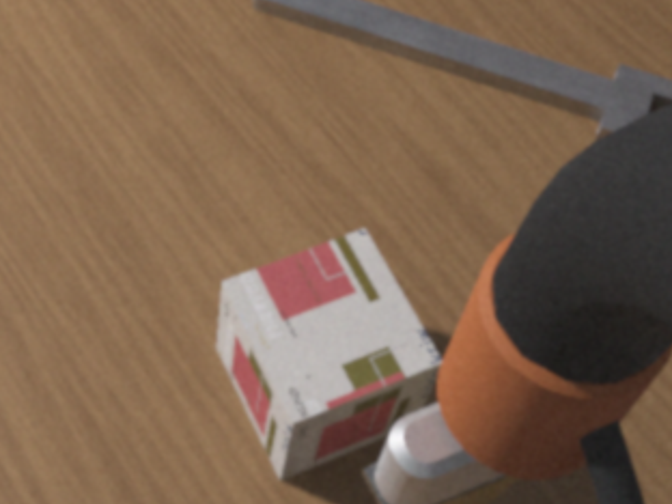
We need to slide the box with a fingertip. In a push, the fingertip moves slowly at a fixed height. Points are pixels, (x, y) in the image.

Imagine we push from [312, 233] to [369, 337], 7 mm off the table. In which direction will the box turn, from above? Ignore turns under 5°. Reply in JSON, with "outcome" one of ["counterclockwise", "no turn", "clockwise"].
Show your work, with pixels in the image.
In the image, it goes mostly down.
The center of mass is at [322, 354]. Projected to the push's height, it's at [316, 379].
The push's line passes right of the center of mass.
Pushing down, right of the center of mass, turns it clockwise.
Answer: {"outcome": "clockwise"}
